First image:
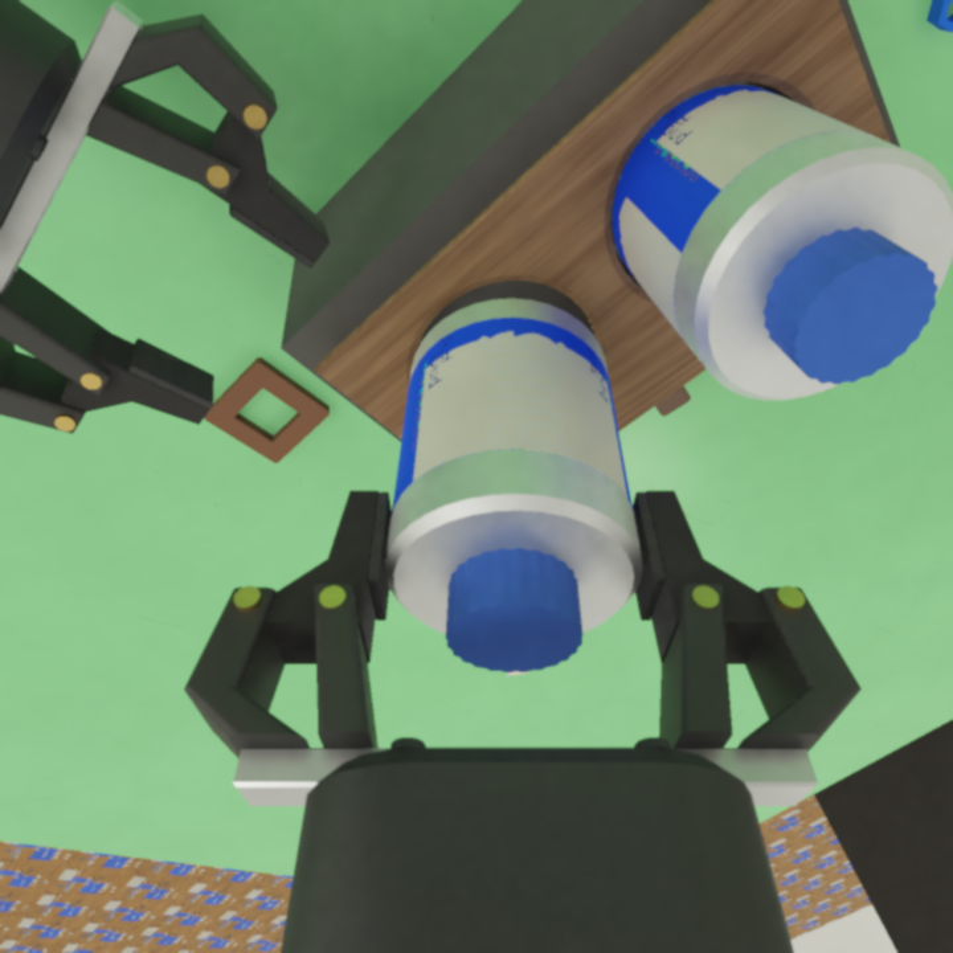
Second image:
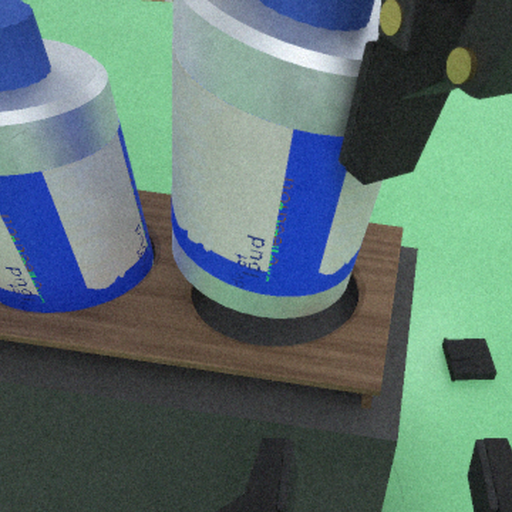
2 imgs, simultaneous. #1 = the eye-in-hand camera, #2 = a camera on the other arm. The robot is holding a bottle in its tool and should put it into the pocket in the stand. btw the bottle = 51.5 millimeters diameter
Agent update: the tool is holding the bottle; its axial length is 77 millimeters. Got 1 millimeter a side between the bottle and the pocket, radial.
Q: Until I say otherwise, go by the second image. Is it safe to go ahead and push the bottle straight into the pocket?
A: Not yet. Swing the bottle's back end 11.0° to the left and 3.8° further from the camera, pivoting on its leading end. Move the bottle 3.4 mm to the right and 5.1 mm further from the camera. Then guide it straight in.
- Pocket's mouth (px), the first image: x=507, y=371
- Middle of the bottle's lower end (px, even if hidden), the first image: x=508, y=379
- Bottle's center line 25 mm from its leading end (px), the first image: x=509, y=444
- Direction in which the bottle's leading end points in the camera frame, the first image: [0.02, -0.73, 0.68]
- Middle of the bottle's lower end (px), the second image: x=263, y=260
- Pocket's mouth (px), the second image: x=276, y=285
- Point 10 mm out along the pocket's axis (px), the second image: x=275, y=258
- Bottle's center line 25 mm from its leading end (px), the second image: x=276, y=182
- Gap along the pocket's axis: 13.1 mm
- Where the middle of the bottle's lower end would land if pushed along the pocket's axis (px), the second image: x=266, y=295
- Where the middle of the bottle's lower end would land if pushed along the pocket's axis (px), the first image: x=499, y=354
